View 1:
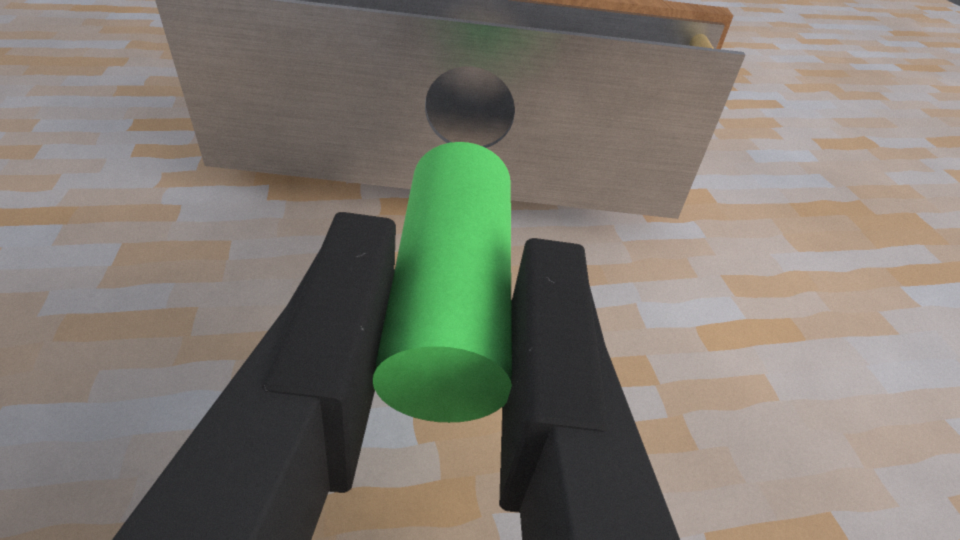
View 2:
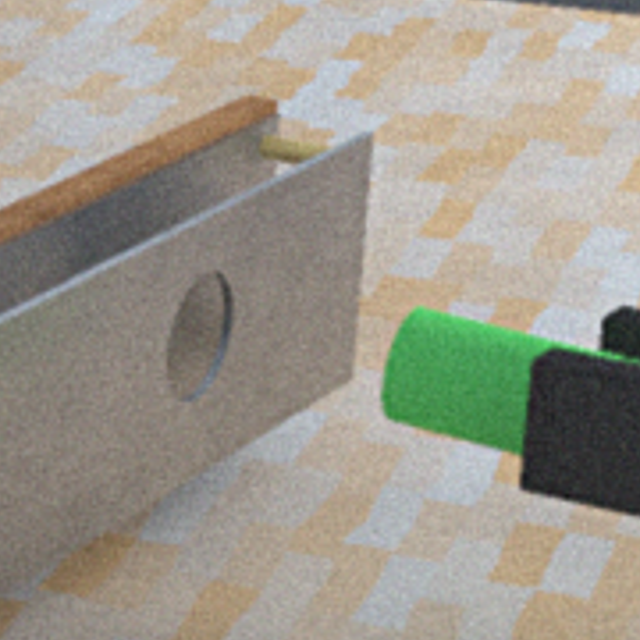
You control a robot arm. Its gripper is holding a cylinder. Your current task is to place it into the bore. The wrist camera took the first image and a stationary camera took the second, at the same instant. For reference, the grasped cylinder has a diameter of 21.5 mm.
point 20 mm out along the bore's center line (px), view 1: [462, 147]
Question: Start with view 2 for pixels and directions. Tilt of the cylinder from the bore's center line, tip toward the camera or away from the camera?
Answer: toward
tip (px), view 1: [461, 183]
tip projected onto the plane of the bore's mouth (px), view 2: [205, 316]
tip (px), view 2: [406, 363]
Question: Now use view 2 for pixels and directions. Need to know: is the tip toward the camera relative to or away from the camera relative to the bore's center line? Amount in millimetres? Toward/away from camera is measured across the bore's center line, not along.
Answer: 0 mm
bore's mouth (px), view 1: [469, 110]
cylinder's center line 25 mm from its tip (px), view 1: [454, 263]
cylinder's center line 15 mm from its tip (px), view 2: [483, 384]
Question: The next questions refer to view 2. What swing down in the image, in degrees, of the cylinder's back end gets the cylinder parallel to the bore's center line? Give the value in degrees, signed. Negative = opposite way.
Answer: -1
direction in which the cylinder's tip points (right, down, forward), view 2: [-0.83, -0.25, 0.50]
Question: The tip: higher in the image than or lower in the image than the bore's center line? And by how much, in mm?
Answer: 4 mm higher
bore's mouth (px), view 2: [200, 337]
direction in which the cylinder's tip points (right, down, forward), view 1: [0.03, -0.71, 0.71]
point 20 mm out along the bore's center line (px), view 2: [295, 360]
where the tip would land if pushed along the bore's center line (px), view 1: [476, 98]
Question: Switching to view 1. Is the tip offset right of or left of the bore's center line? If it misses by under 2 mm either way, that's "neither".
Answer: neither
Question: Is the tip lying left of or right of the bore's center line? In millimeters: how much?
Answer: 1 mm right
